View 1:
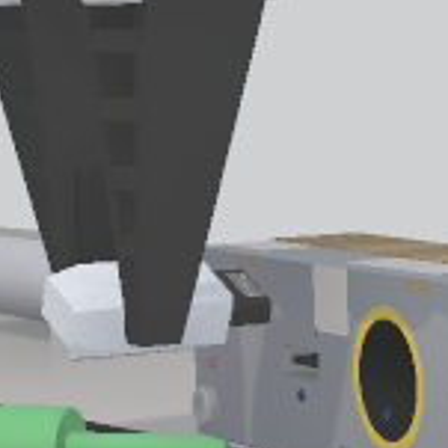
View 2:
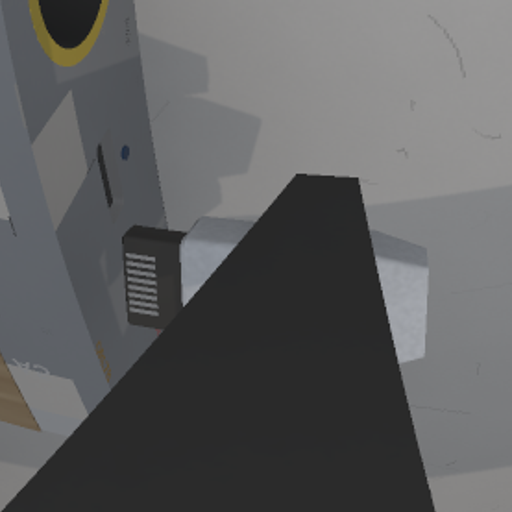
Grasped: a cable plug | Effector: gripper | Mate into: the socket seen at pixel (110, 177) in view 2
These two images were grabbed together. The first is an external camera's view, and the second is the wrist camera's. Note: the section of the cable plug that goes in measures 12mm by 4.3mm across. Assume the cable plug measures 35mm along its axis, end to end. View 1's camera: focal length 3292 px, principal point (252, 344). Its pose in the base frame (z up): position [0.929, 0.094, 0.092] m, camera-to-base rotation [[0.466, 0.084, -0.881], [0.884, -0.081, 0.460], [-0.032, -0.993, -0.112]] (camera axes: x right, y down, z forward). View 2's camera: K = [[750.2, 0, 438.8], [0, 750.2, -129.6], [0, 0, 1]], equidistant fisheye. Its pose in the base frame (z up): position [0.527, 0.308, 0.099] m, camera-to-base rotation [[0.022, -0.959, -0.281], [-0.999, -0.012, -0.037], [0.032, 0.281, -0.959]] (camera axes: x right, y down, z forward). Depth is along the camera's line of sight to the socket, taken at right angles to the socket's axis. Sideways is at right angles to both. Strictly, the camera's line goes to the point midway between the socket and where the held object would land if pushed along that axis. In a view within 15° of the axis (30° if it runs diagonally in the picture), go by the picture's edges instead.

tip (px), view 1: (255, 295)
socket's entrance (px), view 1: (301, 362)
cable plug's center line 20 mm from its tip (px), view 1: (142, 304)
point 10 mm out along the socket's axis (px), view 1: (245, 367)
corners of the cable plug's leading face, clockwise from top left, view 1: (242, 267), (273, 300), (269, 324), (238, 290)
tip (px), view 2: (129, 274)
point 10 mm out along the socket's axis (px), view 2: (185, 187)
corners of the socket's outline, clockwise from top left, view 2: (109, 125), (124, 202), (113, 227), (95, 149)
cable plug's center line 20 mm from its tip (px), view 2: (296, 295)
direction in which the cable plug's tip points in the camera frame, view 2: [-1.00, -0.05, -0.05]
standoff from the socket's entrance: 4.9 mm
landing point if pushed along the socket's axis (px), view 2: (92, 268)
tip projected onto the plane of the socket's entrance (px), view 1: (282, 293)
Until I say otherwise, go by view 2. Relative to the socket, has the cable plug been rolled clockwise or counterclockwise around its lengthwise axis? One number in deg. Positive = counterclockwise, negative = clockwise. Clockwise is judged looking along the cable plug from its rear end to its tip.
-23
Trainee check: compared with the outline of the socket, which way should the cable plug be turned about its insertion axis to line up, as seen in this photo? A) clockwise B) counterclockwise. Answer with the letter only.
B
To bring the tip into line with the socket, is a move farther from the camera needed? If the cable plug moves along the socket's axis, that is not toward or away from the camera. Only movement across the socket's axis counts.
yes
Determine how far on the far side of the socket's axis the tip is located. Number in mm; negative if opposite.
-3.3
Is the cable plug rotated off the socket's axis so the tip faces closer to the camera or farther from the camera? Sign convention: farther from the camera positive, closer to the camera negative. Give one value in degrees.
0
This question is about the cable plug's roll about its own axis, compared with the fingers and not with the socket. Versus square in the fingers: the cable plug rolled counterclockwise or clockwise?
clockwise
